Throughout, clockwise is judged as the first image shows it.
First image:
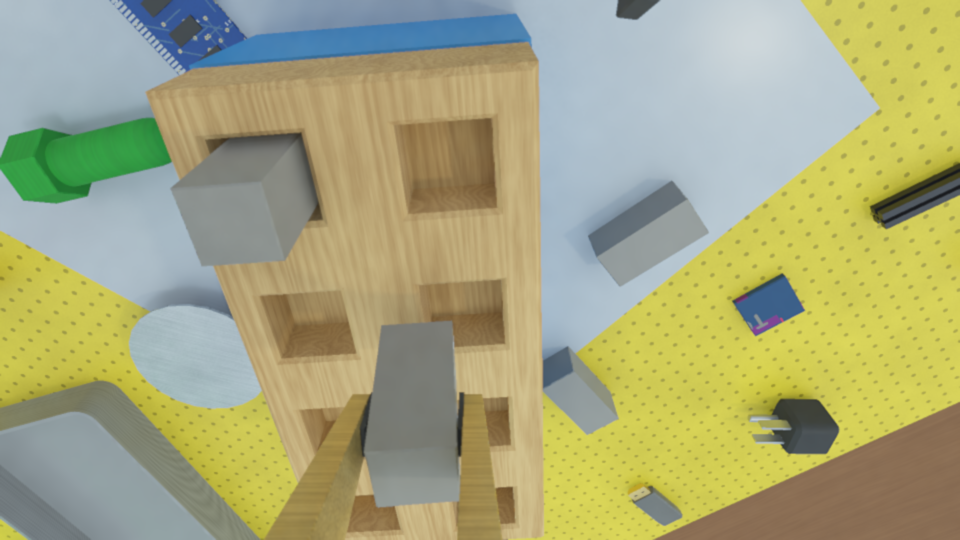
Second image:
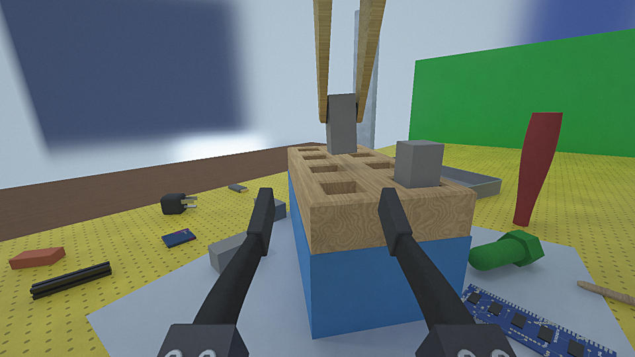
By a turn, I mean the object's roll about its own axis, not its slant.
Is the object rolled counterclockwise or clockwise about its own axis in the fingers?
Counterclockwise
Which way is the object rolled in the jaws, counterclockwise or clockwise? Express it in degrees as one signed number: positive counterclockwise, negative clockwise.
2
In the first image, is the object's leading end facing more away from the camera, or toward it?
Away
